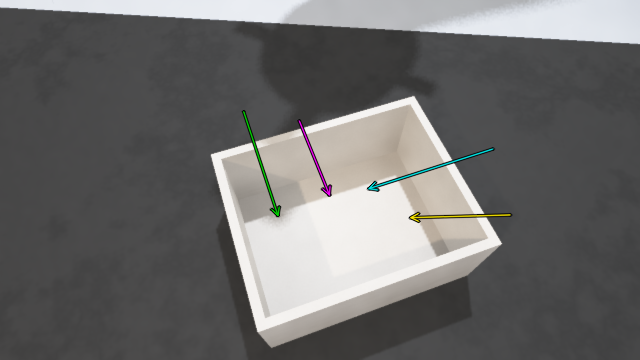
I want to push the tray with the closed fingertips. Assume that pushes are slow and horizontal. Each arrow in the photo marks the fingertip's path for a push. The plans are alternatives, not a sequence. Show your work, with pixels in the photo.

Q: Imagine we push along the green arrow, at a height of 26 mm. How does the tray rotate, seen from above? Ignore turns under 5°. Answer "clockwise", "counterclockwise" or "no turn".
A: Center of mass: (344, 222)
Path: (243, 111) to (277, 215)
Looking along the push, its line passes 31 mm right of the center of mass.
Pushing on the right turns it counterclockwise.
Answer: counterclockwise

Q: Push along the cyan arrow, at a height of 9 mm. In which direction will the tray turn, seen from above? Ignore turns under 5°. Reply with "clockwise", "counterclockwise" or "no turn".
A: Center of mass: (344, 222)
Path: (493, 149) to (369, 188)
Looking along the push, its line passes 18 mm right of the center of mass.
Pushing on the right turns it counterclockwise.
Answer: counterclockwise
